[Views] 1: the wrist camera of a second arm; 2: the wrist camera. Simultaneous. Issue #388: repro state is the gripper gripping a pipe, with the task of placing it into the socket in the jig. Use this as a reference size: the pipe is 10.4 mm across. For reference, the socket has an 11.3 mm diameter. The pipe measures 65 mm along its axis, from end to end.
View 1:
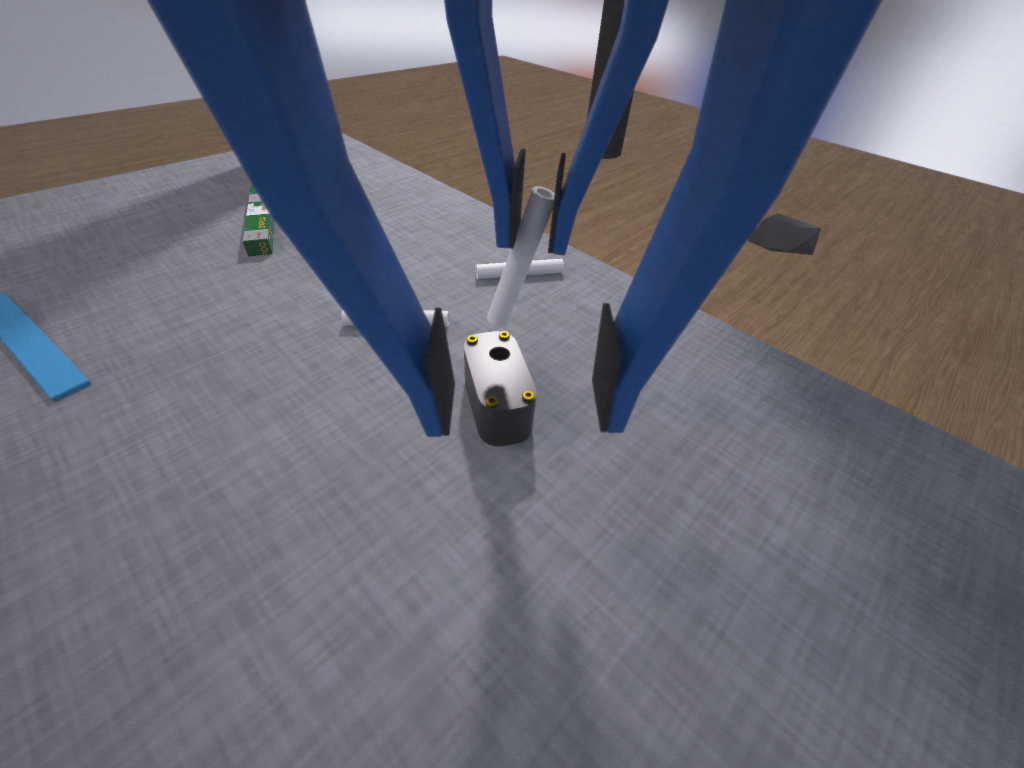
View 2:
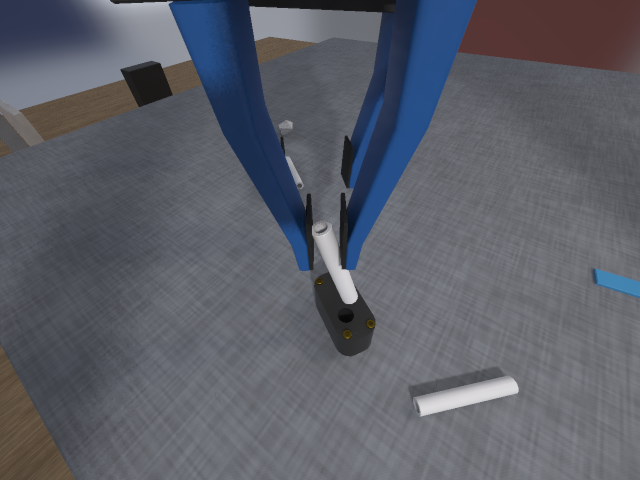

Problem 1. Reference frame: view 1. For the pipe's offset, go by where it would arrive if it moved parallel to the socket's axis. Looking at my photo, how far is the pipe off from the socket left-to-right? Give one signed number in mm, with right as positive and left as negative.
-2 mm

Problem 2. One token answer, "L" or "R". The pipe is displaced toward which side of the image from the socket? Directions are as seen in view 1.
L

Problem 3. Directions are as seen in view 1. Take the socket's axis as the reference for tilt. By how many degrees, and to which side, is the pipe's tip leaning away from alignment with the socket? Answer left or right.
15 degrees, left

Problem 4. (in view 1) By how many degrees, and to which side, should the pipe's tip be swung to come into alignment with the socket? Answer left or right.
15 degrees, right
